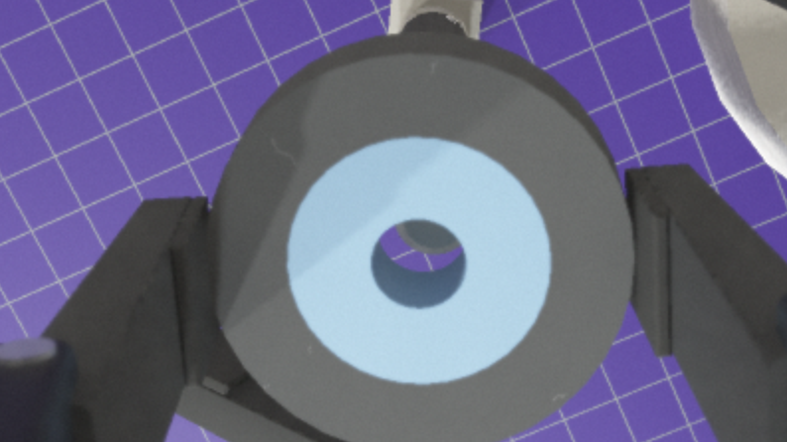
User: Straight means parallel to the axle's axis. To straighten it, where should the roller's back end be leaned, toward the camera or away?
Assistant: It should be leaned toward the camera.
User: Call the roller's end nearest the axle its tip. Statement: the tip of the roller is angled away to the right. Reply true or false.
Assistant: true
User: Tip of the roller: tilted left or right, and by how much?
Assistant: Right by 2°
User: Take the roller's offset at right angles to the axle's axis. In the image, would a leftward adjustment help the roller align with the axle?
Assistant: No
